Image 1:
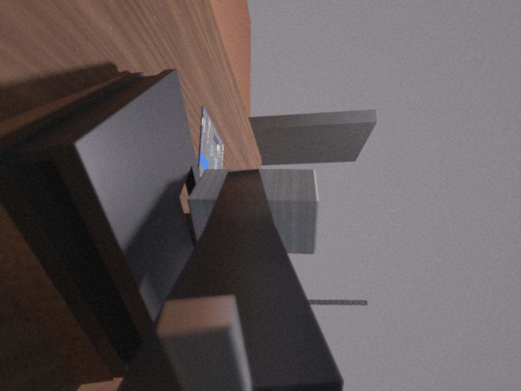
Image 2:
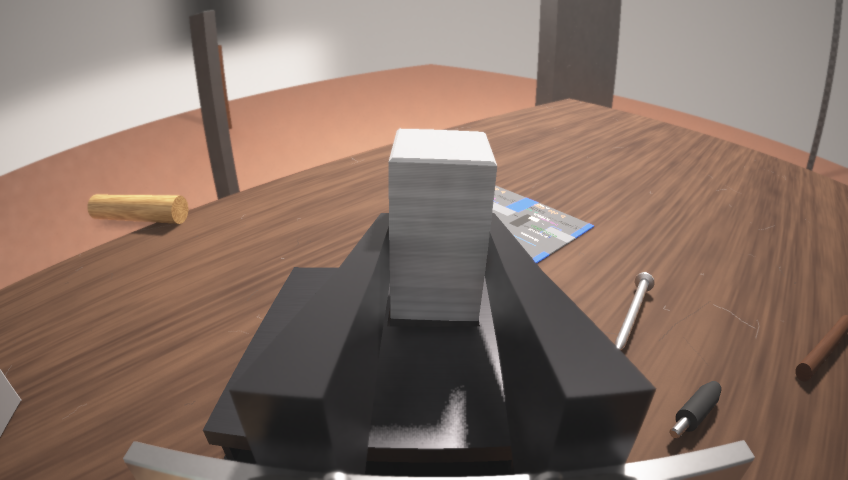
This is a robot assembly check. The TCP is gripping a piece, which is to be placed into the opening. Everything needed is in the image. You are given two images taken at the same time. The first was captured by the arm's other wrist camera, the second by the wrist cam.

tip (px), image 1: [200, 208]
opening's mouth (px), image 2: [433, 302]
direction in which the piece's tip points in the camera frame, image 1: [-0.99, -0.01, 0.11]
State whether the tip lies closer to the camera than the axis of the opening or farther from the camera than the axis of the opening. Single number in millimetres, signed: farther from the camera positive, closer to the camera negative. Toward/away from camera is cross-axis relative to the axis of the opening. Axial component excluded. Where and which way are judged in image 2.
-1
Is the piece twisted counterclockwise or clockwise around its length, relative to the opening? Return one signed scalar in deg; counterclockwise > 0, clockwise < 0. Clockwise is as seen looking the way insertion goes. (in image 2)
0
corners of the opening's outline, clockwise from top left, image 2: [393, 282], [472, 281], [479, 326], [386, 326]
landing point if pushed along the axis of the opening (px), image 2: [434, 304]
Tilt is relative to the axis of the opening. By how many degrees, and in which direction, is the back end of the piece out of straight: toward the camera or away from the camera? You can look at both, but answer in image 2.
8°, toward the camera
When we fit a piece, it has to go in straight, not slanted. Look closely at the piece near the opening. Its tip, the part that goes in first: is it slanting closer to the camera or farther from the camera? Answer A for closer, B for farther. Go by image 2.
B
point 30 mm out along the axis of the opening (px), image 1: [241, 202]
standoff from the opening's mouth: 5 mm
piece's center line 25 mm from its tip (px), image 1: [240, 209]
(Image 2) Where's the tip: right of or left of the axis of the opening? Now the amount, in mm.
1 mm right
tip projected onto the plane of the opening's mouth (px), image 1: [192, 209]
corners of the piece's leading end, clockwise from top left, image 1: [203, 171], [210, 214], [197, 247], [187, 199]
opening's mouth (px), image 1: [193, 206]
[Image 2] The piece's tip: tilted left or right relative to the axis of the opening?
left
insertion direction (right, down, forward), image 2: [0.01, 0.92, 0.39]
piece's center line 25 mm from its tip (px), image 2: [437, 247]
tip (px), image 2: [434, 295]
